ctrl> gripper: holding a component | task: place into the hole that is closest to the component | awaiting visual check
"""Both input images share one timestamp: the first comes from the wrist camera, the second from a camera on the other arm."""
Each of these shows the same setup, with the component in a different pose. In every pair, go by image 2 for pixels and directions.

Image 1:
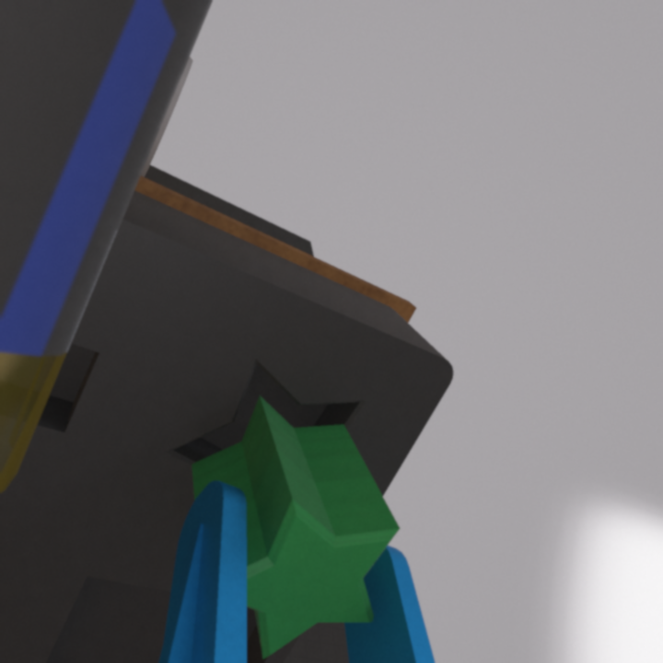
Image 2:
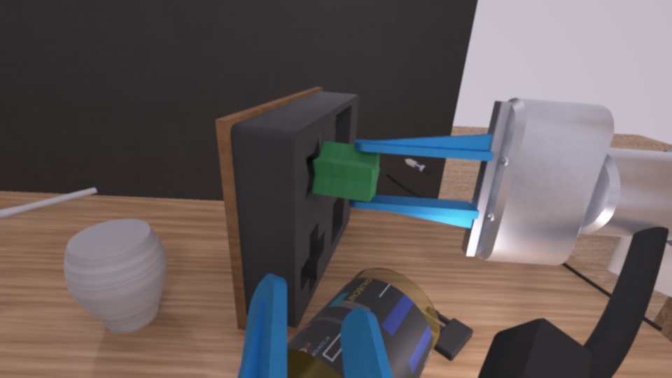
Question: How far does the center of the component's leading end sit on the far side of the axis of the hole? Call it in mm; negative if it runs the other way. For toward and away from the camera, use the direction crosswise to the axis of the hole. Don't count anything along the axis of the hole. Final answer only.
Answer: 1.4
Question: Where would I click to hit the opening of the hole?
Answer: [315, 169]
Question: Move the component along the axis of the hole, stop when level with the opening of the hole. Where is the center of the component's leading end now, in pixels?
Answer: [316, 168]
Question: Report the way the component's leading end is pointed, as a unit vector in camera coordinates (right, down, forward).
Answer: [-0.96, -0.15, 0.22]

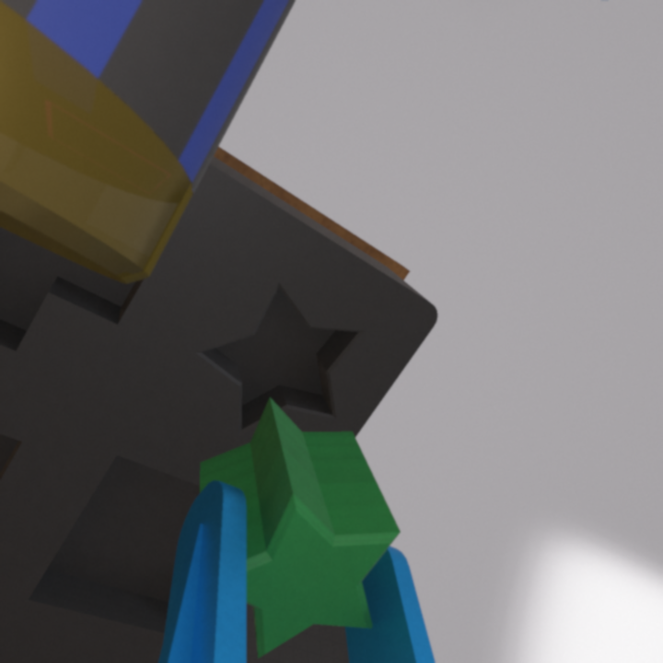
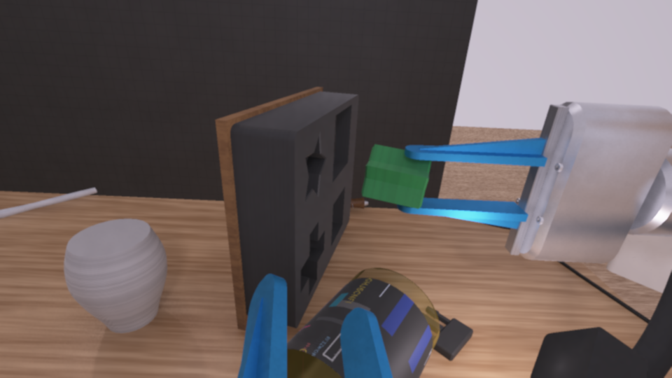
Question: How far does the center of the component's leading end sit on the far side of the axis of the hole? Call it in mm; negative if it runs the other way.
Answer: 10.6
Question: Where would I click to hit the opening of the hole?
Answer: [315, 169]
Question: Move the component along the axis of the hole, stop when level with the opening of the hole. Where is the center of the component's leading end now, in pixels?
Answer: [321, 164]
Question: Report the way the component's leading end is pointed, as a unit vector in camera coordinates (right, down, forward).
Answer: [-0.95, -0.22, 0.21]

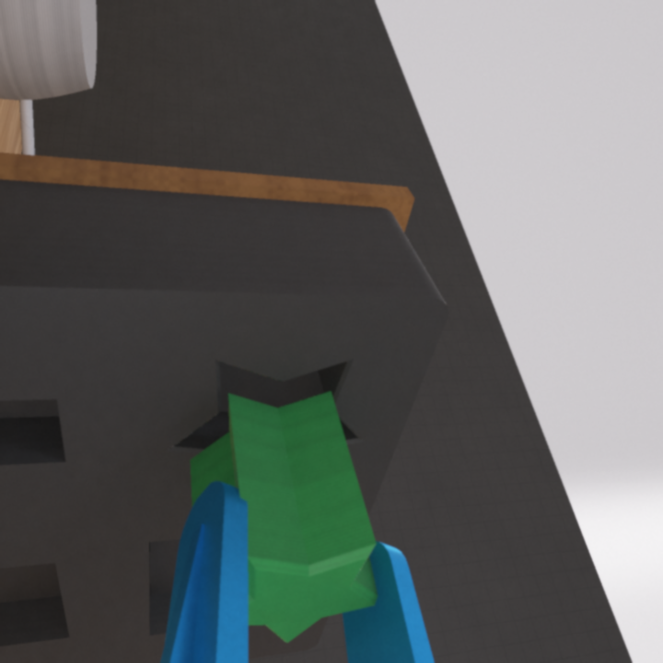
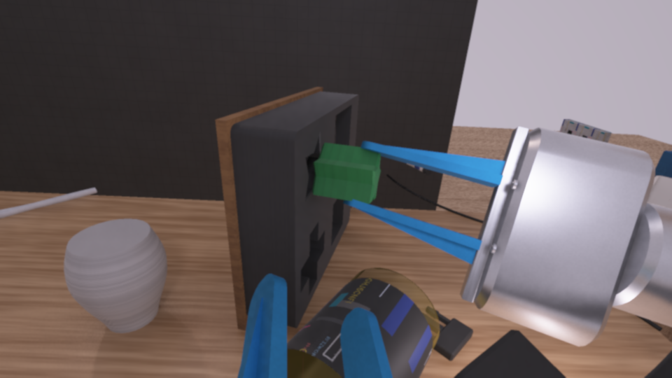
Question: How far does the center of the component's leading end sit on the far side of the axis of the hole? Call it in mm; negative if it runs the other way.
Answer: 1.6
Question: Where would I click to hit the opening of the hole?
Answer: [315, 169]
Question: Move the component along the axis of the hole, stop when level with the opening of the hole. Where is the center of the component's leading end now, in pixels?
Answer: [316, 170]
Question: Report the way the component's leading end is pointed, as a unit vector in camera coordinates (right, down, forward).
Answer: [-0.96, -0.16, 0.23]

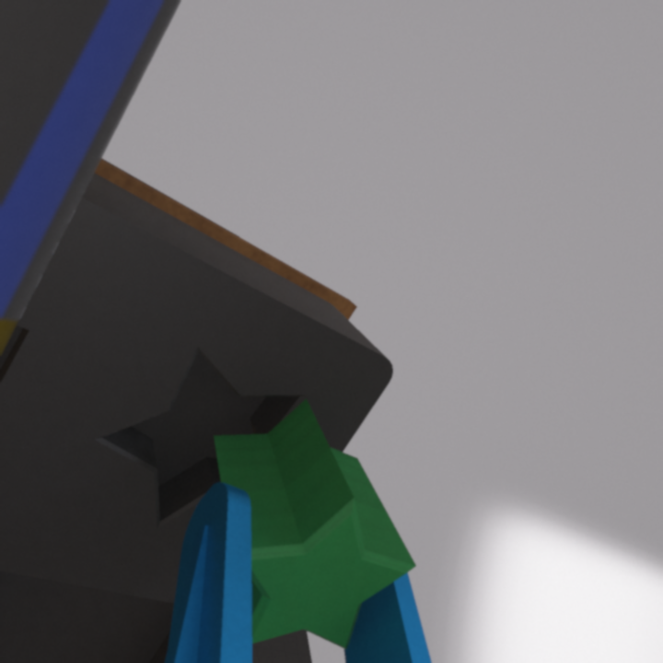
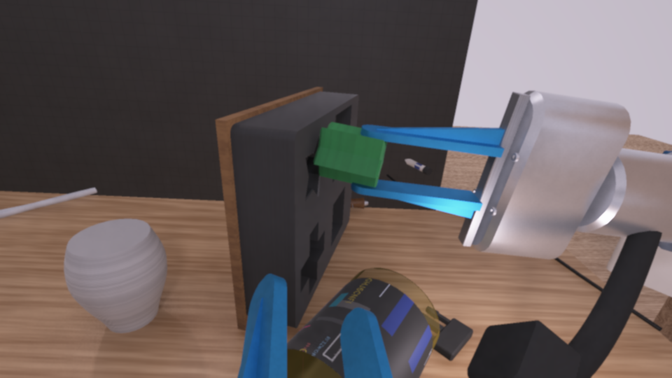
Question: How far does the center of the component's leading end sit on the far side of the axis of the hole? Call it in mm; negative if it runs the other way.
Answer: -8.0
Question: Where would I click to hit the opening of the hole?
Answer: [315, 169]
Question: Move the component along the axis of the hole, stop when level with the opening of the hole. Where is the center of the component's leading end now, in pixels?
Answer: [314, 146]
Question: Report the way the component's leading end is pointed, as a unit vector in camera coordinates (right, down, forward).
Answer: [-0.96, -0.23, 0.16]

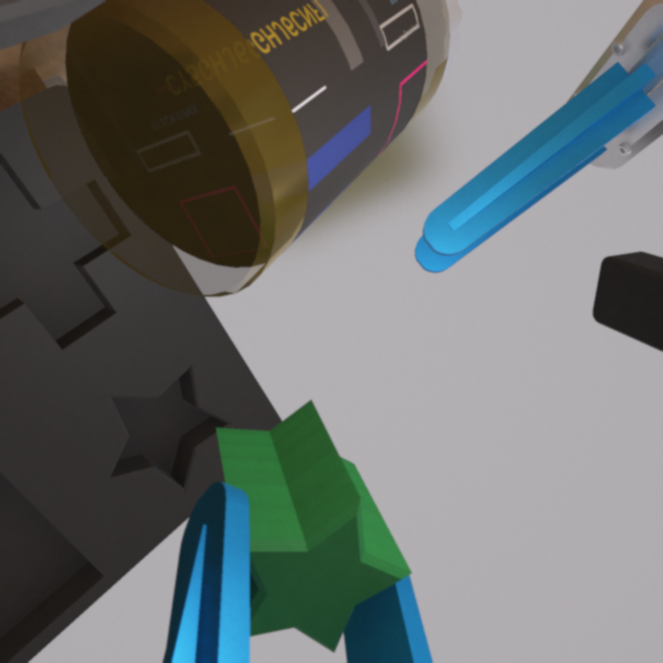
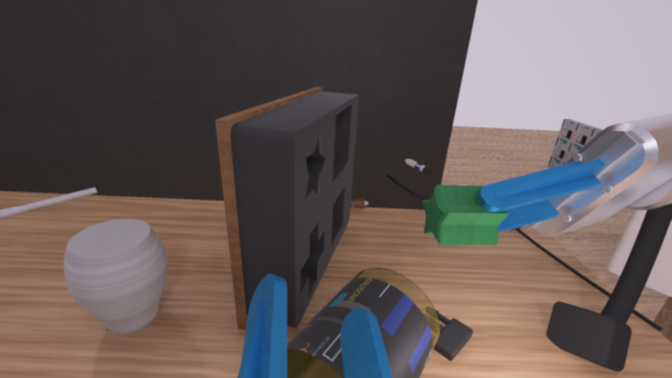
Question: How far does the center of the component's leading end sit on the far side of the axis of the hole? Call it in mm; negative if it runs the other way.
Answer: -1.0
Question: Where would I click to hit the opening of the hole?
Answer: [315, 169]
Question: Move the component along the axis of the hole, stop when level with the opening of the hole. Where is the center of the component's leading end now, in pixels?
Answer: [311, 195]
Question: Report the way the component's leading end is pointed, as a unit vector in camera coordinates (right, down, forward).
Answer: [-0.99, -0.02, -0.13]
